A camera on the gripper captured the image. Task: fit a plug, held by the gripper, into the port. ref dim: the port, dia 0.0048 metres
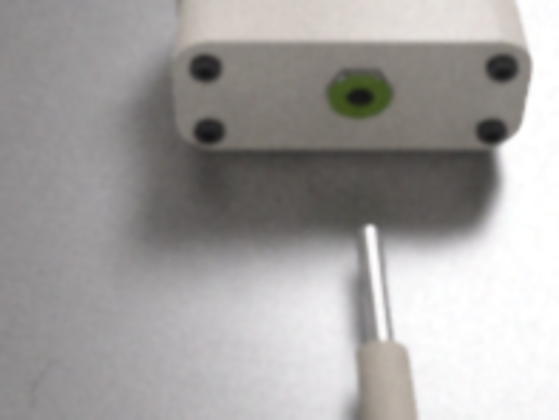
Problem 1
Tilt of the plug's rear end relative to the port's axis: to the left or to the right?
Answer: right
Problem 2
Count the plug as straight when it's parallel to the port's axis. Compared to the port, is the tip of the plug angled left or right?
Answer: Left.
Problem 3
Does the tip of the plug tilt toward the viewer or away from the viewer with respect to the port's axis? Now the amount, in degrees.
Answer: 0°
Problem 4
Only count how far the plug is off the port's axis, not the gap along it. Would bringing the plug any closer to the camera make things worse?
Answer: No
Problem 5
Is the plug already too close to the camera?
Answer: No
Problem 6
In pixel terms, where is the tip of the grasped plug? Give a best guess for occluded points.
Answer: [367, 230]
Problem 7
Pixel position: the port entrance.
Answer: [359, 97]
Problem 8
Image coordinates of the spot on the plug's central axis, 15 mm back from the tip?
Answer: [379, 331]
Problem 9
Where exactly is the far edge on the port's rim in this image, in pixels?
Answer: [360, 107]
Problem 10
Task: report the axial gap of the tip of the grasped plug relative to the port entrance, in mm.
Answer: 15.5
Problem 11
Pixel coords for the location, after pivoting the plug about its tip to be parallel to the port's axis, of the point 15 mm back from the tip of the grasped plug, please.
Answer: [375, 331]
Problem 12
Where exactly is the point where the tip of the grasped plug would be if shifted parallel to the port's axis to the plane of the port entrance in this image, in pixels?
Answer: [360, 142]
